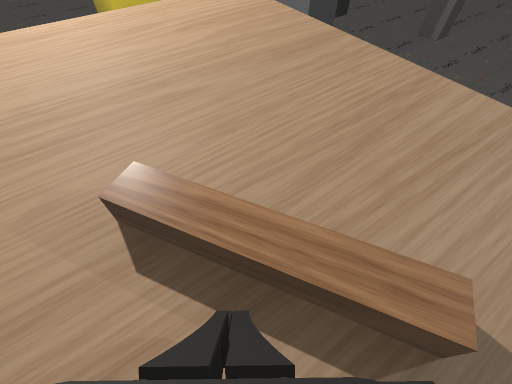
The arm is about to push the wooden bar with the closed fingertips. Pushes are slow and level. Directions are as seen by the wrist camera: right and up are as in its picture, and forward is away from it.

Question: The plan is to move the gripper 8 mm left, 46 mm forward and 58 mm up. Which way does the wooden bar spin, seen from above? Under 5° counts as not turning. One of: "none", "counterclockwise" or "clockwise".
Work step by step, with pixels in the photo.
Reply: The push goes from [232, 319] to [226, 190].
In the photo, it goes mostly up.
The center of mass is at [264, 244].
The push's line passes left of the center of mass.
Pushing up, left of the center of mass, turns it clockwise.
Answer: clockwise
